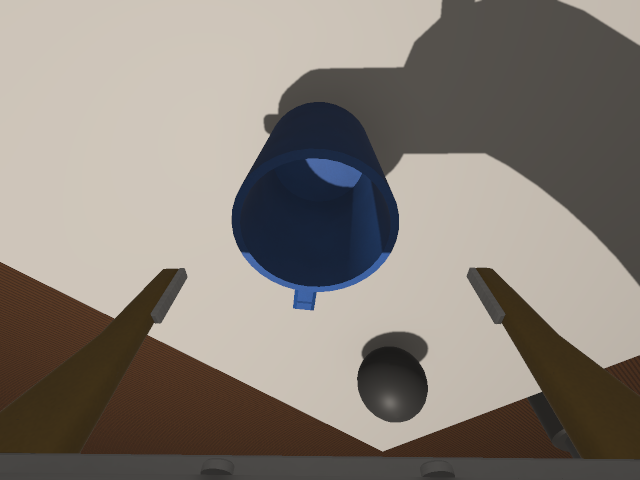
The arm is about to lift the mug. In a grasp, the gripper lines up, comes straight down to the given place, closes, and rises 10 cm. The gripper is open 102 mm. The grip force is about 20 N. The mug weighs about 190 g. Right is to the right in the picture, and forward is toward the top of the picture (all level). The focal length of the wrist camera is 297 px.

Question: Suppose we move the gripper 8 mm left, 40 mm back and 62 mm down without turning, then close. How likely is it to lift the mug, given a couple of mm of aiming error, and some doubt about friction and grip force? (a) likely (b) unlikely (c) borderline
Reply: a
